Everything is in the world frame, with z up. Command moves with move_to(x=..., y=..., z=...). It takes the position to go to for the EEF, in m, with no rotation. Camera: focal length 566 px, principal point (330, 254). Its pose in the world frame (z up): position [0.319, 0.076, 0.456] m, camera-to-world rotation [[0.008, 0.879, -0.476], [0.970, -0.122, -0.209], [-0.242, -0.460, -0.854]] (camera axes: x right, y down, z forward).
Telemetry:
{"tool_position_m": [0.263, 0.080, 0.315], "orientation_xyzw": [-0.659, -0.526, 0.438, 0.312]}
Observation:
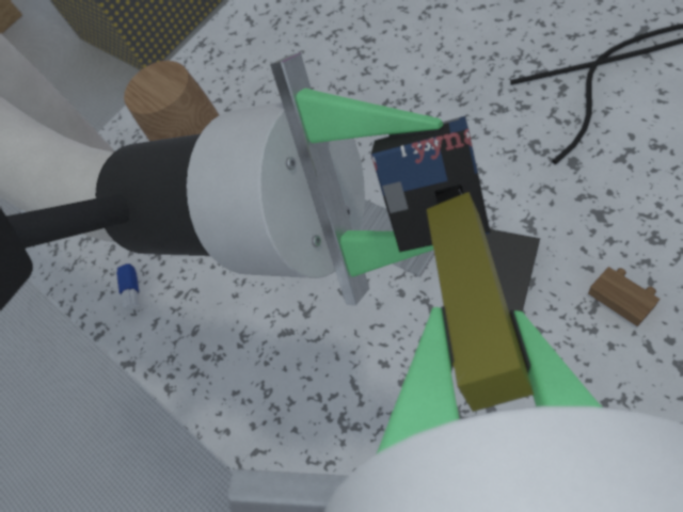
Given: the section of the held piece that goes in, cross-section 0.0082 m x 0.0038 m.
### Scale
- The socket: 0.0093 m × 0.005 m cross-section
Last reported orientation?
[-0.659, -0.526, 0.438, 0.312]

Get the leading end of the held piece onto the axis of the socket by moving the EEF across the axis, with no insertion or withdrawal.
move_to(x=0.263, y=0.080, z=0.315)
